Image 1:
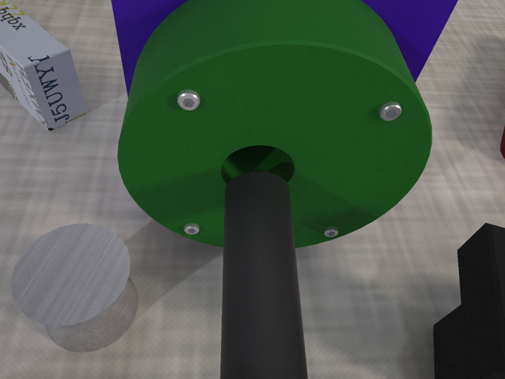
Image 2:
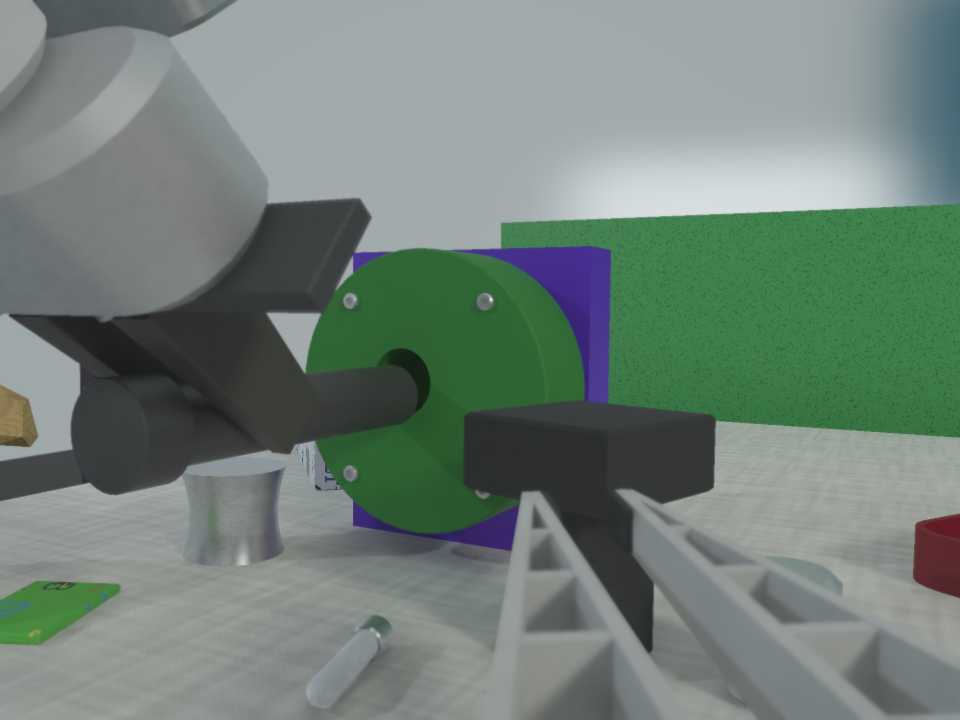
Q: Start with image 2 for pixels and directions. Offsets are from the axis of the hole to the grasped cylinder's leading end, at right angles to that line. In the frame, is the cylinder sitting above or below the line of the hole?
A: Below
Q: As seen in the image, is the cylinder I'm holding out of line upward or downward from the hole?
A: downward
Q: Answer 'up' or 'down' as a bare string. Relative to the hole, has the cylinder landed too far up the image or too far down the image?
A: down
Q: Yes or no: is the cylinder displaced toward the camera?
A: No
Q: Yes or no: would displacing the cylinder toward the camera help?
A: Yes
